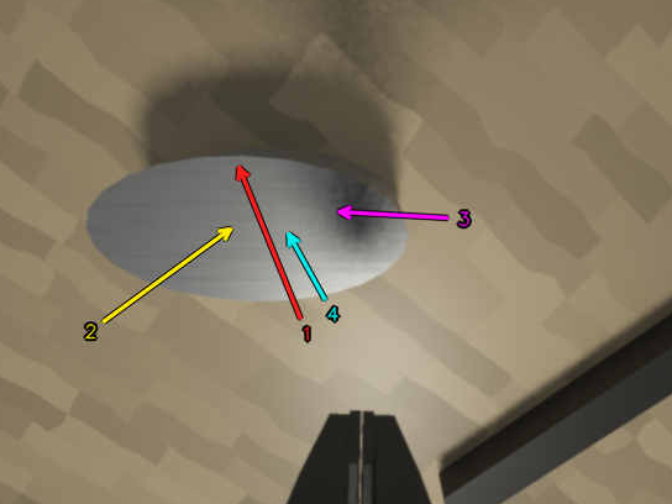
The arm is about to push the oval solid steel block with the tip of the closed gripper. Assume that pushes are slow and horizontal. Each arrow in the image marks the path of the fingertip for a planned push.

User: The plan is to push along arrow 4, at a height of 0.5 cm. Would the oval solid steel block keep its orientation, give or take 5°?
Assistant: Yes
